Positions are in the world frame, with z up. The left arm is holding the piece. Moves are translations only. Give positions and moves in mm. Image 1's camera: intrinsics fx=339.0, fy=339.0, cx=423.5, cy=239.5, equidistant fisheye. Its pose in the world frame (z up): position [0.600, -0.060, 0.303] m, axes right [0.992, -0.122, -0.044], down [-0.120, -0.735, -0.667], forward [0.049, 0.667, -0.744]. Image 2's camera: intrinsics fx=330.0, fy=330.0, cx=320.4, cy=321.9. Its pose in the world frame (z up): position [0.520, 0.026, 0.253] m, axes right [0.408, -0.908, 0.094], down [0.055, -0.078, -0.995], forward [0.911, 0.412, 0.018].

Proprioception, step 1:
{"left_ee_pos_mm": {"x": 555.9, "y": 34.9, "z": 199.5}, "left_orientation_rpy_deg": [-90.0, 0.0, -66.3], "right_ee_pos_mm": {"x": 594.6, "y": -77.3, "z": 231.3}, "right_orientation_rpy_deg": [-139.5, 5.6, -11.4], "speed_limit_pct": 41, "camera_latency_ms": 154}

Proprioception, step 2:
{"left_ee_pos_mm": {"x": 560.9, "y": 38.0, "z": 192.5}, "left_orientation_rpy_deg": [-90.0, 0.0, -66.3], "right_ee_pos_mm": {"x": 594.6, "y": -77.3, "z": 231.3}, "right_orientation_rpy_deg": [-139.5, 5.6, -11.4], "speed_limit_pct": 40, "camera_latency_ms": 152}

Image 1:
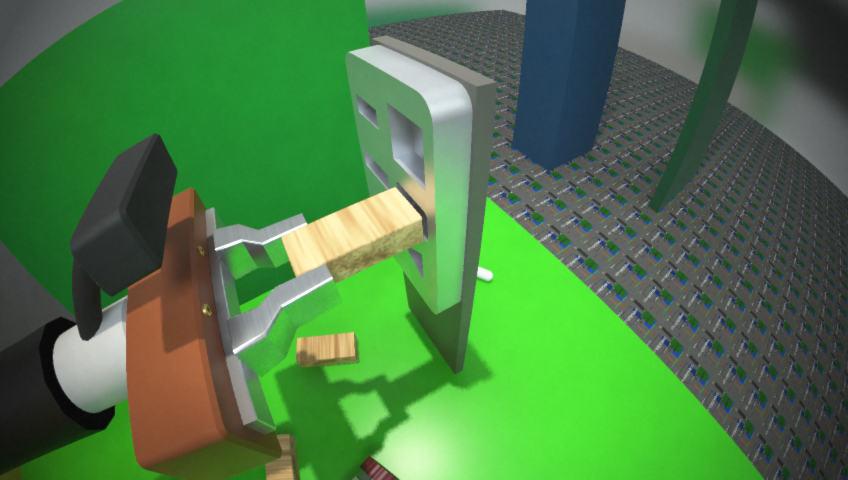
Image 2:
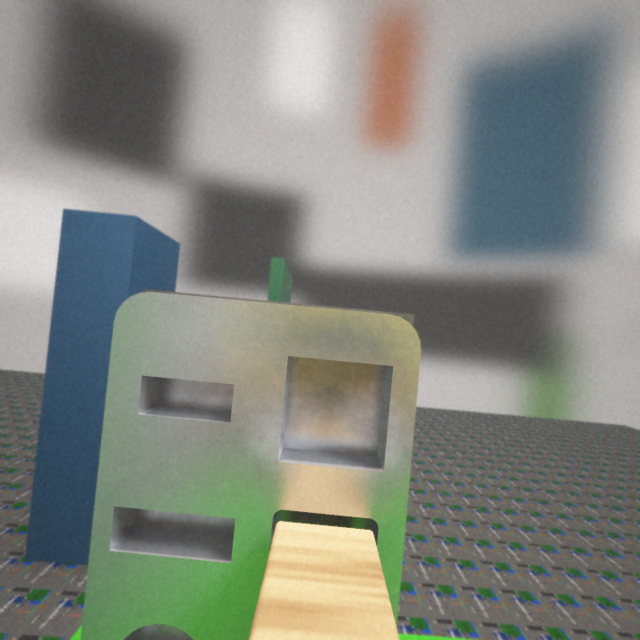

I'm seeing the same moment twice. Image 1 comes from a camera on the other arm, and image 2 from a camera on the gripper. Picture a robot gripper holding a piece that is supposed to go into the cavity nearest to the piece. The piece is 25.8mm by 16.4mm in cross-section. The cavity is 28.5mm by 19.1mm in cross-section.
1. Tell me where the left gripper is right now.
{"x": 560.9, "y": 38.0, "z": 192.5}
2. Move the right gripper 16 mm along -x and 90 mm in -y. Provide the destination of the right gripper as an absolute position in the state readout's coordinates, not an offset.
{"x": 578.6, "y": -167.3, "z": 231.3}
